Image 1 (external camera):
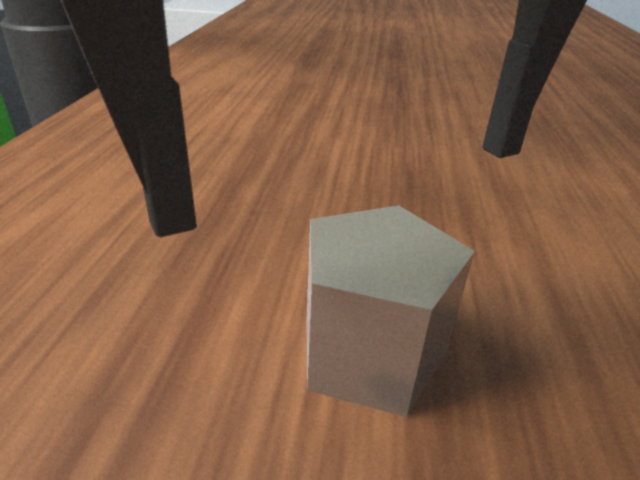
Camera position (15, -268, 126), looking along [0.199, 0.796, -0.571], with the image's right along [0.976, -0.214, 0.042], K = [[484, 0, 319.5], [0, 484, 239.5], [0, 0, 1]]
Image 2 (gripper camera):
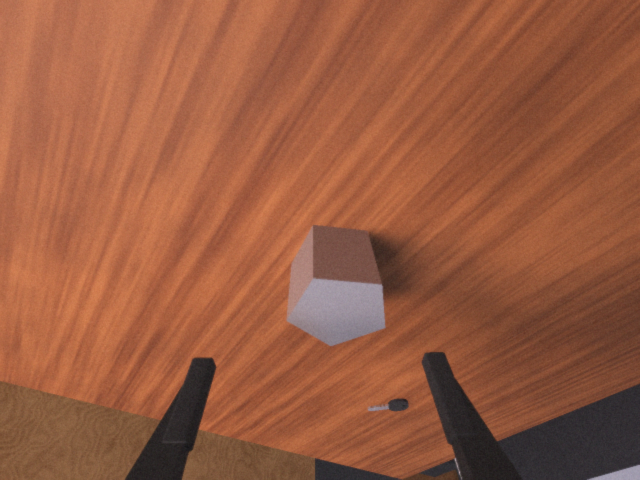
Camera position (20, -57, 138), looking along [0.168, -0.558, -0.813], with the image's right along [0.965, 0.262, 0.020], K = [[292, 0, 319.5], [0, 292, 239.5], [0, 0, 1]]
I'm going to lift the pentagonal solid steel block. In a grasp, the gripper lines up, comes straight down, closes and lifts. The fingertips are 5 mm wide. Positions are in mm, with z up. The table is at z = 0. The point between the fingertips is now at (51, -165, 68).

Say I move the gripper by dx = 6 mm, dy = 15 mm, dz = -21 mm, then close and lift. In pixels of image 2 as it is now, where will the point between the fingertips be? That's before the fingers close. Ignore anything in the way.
(339, 301)

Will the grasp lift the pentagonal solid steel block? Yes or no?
No

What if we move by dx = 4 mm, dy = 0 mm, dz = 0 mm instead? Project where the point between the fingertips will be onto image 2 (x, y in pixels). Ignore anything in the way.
(329, 361)
